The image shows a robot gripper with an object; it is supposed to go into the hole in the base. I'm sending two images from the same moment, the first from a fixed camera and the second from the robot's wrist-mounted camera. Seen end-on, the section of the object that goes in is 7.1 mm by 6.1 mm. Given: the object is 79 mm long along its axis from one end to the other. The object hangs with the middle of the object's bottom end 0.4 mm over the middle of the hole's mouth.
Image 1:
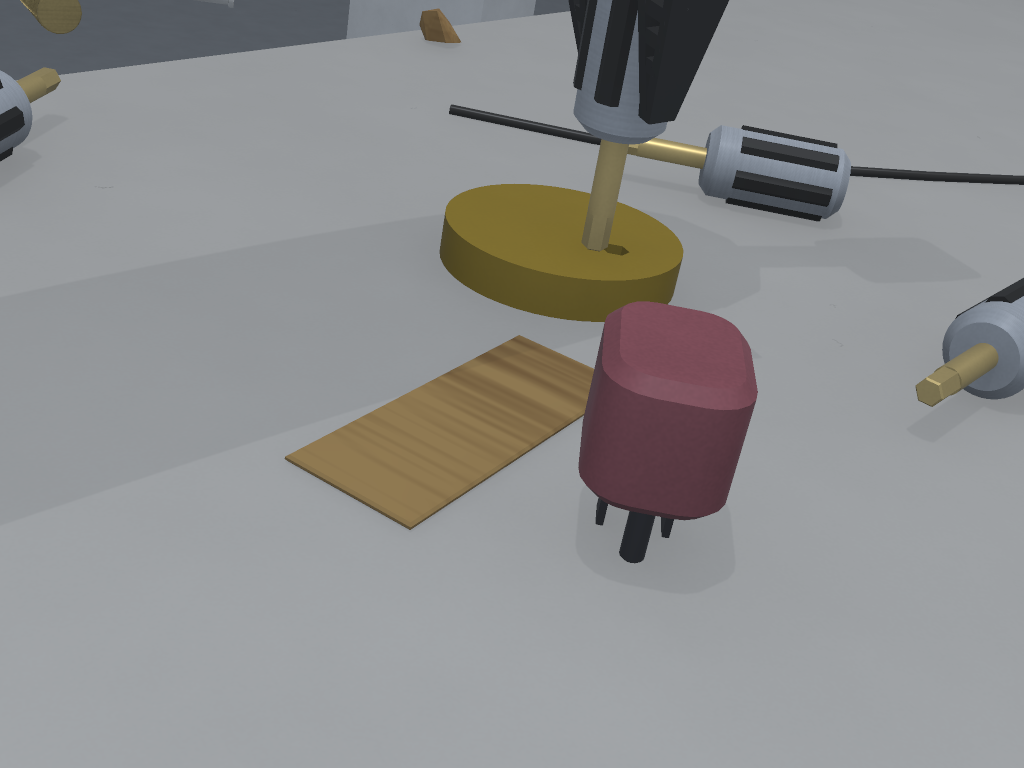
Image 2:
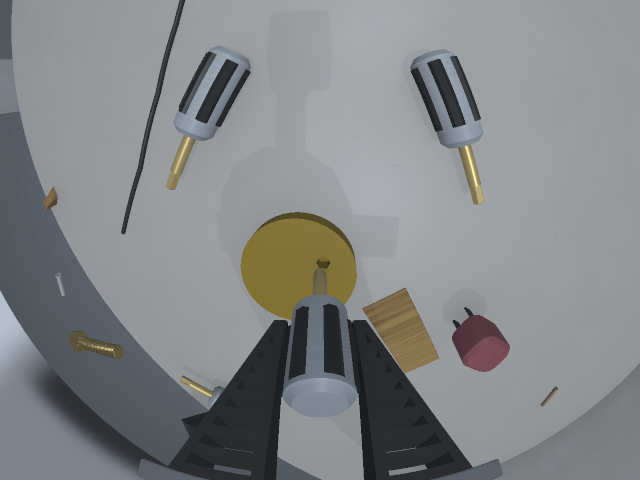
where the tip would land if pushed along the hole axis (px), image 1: (593, 247)
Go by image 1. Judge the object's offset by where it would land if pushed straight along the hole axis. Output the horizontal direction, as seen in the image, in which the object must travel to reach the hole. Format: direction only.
right
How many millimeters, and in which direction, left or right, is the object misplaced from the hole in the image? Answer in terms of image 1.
6 mm, left
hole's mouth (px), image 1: (615, 249)
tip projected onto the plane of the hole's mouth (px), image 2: (320, 272)
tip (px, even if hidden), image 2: (320, 272)
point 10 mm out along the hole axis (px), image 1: (622, 214)
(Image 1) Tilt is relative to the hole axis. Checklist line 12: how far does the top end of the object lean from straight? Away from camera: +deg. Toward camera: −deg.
-4°
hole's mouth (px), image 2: (323, 263)
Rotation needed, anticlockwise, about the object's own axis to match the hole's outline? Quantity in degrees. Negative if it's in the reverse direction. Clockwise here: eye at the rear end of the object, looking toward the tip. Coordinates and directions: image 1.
1
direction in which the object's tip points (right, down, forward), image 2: [0.00, -0.42, 0.91]
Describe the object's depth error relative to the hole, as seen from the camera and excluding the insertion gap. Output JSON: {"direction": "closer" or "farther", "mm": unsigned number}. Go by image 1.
{"direction": "closer", "mm": 2}
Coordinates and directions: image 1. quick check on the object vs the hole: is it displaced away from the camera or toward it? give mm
toward the camera, 2 mm
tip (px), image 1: (594, 246)
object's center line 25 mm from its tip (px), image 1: (611, 158)
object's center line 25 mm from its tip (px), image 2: (320, 301)
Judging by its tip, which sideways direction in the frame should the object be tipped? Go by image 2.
Right
